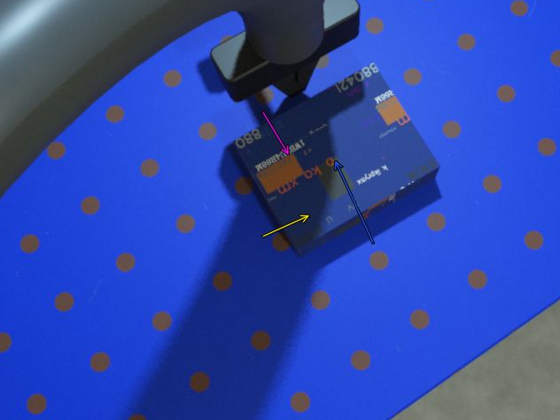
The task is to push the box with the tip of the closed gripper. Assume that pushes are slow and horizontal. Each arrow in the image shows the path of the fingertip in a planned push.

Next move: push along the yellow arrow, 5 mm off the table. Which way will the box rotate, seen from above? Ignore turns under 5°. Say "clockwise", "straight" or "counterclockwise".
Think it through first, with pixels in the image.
The push goes from (263, 236) to (308, 215).
In the image, it goes mostly right.
The center of mass is at (336, 160). Projected to the push's height, it's at (336, 165).
The push's line passes below the center of mass.
Pushing right, below the center of mass, turns it counterclockwise.
Answer: counterclockwise
